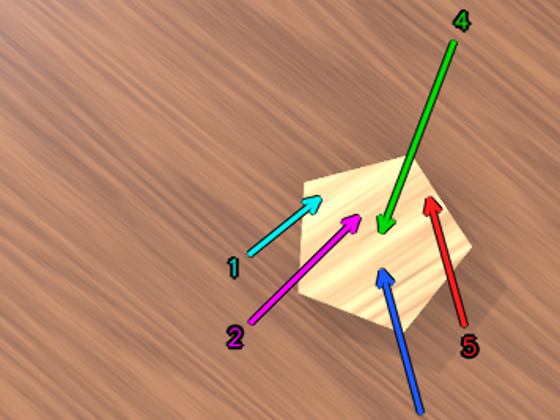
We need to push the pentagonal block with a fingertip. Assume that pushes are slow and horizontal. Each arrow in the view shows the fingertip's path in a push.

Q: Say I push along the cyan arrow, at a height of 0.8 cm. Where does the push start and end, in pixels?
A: From (250, 253) to (318, 199)

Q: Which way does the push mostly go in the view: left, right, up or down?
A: right

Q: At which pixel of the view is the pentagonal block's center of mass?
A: (375, 243)

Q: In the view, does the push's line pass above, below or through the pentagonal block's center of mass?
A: Above it

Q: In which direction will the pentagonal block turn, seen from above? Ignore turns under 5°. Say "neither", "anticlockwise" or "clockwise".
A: clockwise
